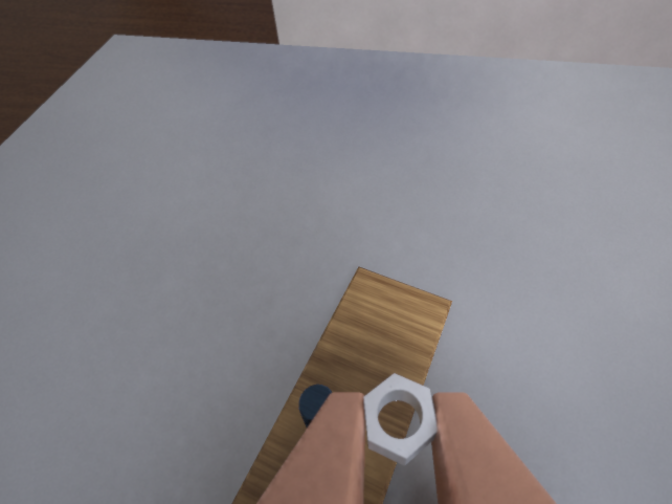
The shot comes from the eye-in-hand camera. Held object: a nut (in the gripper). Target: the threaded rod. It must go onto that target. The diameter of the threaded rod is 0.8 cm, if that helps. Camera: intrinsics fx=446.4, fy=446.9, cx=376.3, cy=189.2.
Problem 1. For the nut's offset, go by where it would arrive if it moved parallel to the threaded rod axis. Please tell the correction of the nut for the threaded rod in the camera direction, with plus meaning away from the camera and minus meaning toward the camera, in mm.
+9 mm

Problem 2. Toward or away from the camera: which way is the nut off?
Toward the camera

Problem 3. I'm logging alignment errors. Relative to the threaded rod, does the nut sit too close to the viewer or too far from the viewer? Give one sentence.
It sits too close to the viewer.

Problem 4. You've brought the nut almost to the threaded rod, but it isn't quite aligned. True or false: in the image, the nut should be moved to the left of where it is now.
True
